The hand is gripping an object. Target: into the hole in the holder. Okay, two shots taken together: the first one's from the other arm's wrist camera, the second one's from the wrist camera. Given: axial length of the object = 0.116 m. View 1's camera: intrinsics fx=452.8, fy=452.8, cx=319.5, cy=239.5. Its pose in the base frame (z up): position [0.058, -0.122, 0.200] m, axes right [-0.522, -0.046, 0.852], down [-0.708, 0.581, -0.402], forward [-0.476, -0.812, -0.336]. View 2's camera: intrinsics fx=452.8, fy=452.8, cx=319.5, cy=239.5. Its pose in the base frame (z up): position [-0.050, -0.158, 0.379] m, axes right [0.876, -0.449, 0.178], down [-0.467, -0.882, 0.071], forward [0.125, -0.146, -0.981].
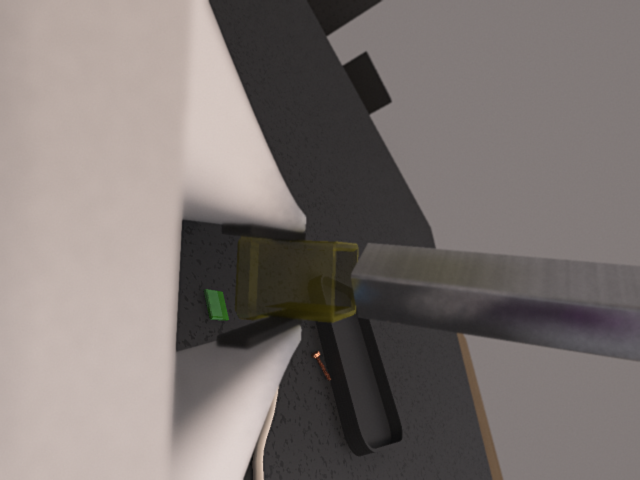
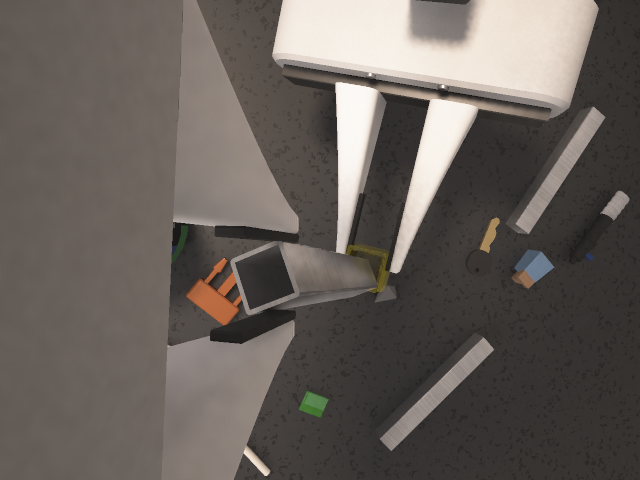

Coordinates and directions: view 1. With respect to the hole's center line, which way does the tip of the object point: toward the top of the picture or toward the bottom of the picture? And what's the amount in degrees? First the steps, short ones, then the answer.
Tip at (363, 279)
50 mm back along its center line: (574, 305)
If it were straight, that would be at (574, 293)
The difference has a component of 12.0 px toward the bottom of the picture
At about 4.44 px/mm, that's 12.0 / 4.44 = 2.7 mm
Its rear end leans asin(2.7 / 50) = 3° that way, so its tip points toward the top of the picture
So: 3° up
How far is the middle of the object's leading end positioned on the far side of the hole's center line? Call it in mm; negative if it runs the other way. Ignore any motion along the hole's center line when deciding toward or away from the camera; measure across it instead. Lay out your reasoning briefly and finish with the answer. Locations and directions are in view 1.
Tip at (363, 279), hole at (346, 280)
Gap along the axis ≈ 3.3 mm
Pushed straight in, it lands at (351, 279)
Its miss has a component of 5.3 px to the far side
Scale that way ≈ 1.16 px/mm
Offset = 5.3 / 1.16 = 4.6 mm
So: 4.6
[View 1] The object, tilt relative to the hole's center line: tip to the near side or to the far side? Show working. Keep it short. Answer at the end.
If it were straight, the object would be seen about 74° from end-on
It's seen about 72° from end-on
Its rear end leans 74 - 72 = 2° to the near side, so its tip points to the far side
So: far side
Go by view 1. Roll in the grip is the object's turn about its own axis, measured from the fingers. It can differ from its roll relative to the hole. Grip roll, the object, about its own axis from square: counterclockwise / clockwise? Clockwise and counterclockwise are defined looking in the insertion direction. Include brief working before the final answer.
Across its tip, its midline runs from (360, 257) to (366, 300)
Square in the fingers, that would run from (364, 252) to (363, 306)
So it's rolled about 23° counterclockwise
So: counterclockwise
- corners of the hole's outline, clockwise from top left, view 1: (337, 250), (356, 251), (354, 307), (335, 313)
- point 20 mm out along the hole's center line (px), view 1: (423, 285)
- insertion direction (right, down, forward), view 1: [-0.93, -0.03, 0.37]
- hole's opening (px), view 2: (361, 268)
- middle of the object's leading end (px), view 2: (359, 278)
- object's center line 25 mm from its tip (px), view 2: (347, 278)
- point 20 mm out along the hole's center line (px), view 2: (355, 270)
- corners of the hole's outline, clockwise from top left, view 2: (351, 249), (380, 257), (373, 288), (343, 279)
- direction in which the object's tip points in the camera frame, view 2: [0.29, 0.08, 0.95]
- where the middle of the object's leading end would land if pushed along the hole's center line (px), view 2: (360, 277)
